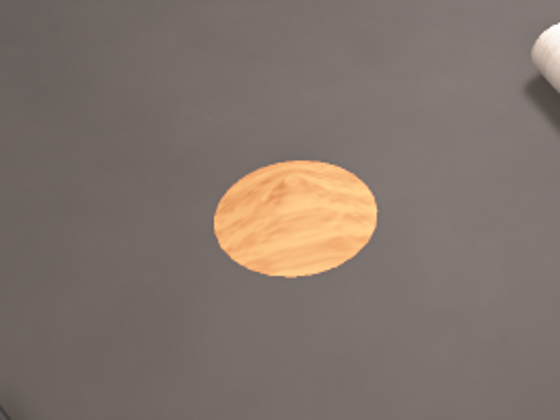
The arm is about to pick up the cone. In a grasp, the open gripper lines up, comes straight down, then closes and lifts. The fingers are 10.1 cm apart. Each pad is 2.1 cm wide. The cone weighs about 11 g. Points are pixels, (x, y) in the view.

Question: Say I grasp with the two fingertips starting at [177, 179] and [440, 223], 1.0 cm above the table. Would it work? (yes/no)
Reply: no
